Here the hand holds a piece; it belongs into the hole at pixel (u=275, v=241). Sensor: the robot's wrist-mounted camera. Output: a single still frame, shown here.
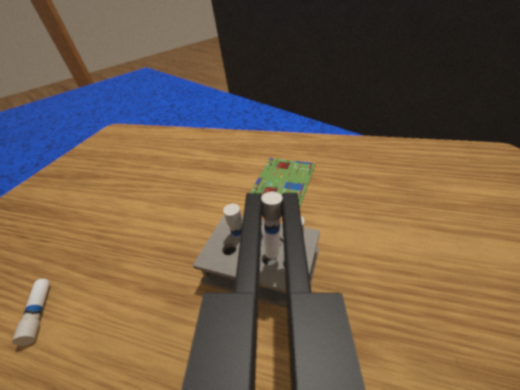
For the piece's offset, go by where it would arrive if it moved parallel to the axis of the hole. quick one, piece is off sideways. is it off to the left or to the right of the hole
to the left
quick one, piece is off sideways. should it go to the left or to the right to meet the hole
to the right
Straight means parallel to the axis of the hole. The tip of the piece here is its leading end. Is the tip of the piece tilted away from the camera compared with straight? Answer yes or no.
no
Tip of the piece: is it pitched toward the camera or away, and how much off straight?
Toward, 4°
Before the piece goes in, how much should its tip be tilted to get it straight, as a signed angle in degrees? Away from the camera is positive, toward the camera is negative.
+4°
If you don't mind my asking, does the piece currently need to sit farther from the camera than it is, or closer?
farther
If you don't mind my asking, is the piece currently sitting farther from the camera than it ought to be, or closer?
closer
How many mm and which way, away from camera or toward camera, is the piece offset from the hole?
18 mm toward the camera.
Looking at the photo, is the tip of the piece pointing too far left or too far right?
It's pointing too far left.
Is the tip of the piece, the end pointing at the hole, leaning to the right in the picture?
No
